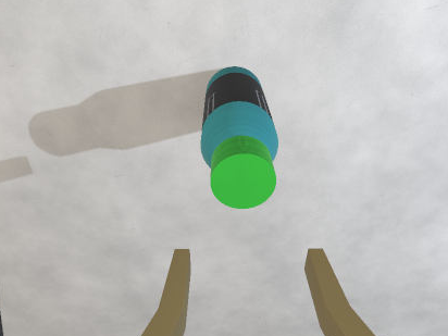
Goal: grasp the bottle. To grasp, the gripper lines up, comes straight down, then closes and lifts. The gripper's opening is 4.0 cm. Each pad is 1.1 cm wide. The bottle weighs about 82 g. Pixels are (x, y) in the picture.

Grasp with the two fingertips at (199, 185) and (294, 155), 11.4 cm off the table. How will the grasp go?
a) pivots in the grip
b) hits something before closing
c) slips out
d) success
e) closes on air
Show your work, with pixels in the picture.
Way in: clear.
Between the pads: nothing. They close 0.4 cm short of it.
Answer: e
